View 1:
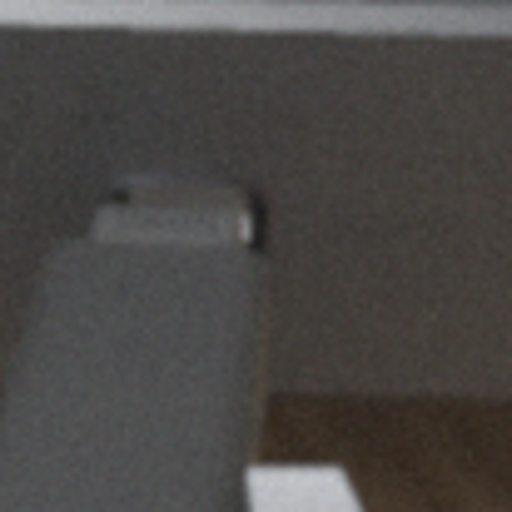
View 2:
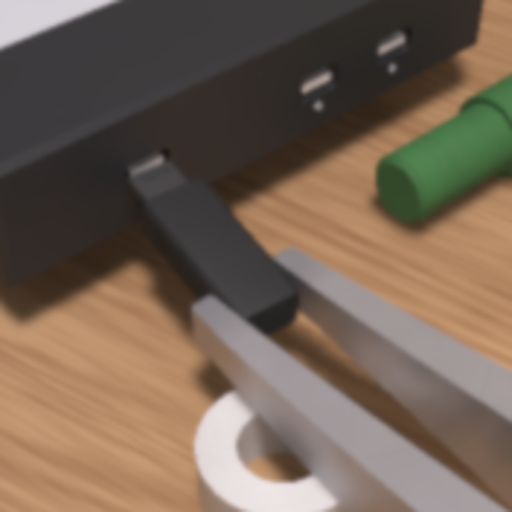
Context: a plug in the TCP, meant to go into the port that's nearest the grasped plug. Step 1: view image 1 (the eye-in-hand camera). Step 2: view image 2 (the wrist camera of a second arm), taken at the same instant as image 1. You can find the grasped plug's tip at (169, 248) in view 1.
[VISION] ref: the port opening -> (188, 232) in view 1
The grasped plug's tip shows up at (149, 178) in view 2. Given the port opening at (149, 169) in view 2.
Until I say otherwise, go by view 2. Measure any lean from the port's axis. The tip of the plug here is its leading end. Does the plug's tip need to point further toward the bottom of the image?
Yes
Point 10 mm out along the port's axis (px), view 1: (192, 278)
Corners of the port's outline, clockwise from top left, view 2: (126, 166), (169, 145), (171, 171), (129, 192)

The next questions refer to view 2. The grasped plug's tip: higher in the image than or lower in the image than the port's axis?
Lower

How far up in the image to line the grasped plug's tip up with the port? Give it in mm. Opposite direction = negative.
1.6
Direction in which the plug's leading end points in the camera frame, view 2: [-0.58, -0.71, 0.40]
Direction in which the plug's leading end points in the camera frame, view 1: [0.11, -0.38, 0.92]
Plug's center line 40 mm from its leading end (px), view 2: (245, 290)
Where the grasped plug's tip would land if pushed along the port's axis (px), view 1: (168, 239)
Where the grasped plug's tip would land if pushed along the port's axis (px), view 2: (144, 174)
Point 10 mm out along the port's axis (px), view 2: (175, 190)
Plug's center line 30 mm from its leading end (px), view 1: (128, 448)
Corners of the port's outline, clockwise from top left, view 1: (111, 184), (269, 188), (265, 278), (108, 275)

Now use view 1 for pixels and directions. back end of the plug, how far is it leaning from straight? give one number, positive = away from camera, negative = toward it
+5°

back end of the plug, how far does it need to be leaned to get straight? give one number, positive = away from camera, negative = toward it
-5°

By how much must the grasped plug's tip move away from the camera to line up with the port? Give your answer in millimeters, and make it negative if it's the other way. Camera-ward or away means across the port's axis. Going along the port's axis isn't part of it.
-0.5
